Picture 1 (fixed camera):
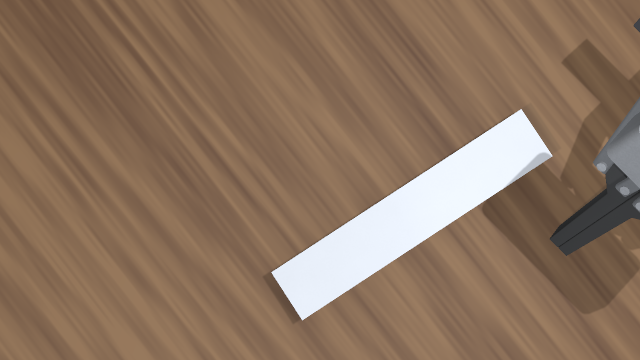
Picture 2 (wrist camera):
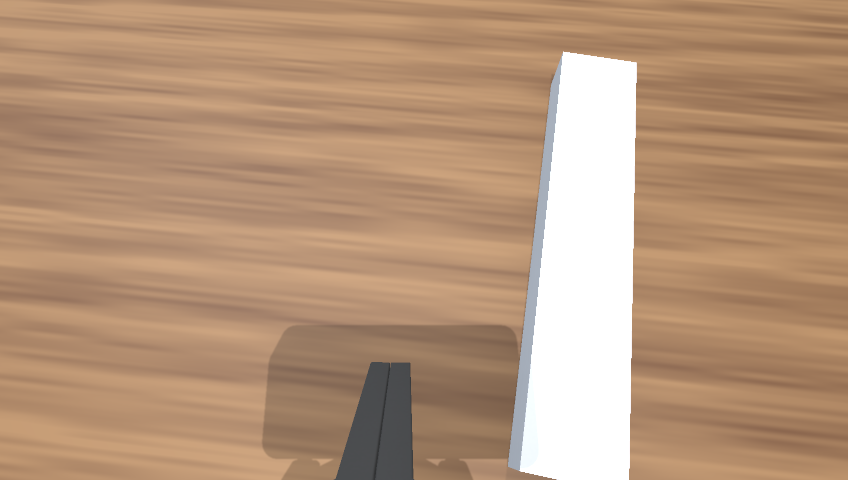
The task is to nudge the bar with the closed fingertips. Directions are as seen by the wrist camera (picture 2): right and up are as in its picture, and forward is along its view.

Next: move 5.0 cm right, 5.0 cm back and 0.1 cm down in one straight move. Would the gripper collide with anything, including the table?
No
